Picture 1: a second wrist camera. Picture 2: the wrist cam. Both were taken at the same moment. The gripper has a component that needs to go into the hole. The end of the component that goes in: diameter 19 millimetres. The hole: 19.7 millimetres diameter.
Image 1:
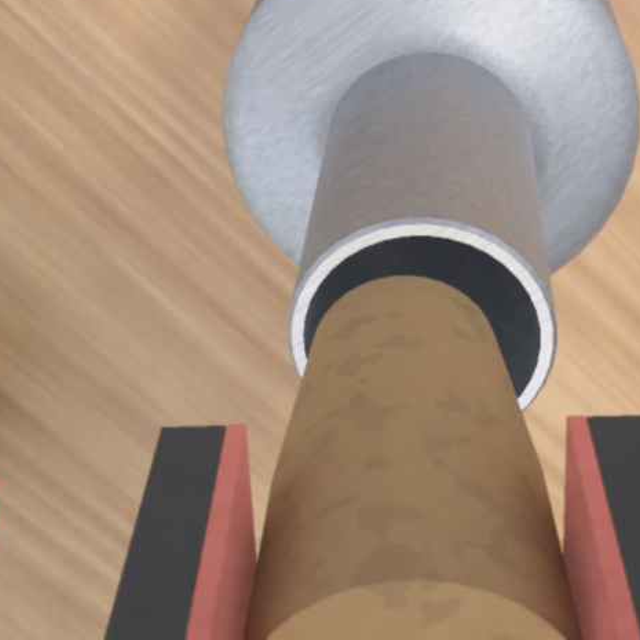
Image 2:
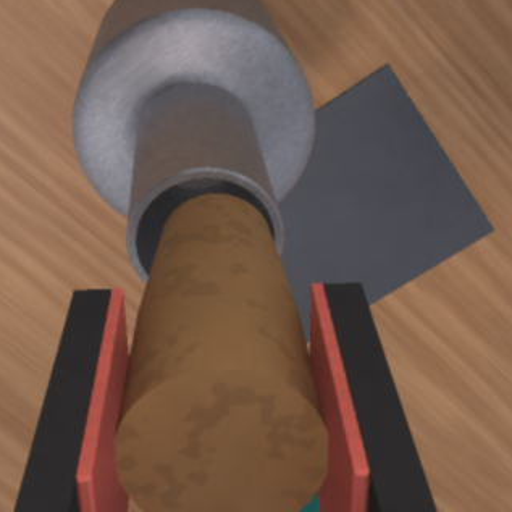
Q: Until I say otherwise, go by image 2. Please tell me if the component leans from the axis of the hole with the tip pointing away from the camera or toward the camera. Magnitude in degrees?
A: toward, 1°
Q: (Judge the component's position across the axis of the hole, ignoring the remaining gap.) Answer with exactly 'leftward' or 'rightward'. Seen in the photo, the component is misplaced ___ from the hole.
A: rightward
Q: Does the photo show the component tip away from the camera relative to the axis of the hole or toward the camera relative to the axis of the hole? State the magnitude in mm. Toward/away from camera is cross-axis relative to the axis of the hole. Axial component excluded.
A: toward, 0.6 mm
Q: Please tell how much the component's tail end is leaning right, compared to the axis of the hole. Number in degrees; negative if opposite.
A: -3
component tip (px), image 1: [404, 358]
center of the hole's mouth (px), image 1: [421, 340]
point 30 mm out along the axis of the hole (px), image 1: [411, 601]
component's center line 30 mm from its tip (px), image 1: [411, 618]
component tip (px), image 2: [215, 242]
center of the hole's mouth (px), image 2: [205, 241]
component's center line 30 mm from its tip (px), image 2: [220, 393]
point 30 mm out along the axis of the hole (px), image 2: [219, 381]
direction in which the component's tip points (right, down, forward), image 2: [0.00, -0.37, 0.93]
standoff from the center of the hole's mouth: 1.6 mm
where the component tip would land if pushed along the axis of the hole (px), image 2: [215, 236]
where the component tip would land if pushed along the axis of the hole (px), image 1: [405, 347]
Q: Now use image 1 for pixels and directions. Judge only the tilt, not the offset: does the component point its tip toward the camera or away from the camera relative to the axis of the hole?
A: away
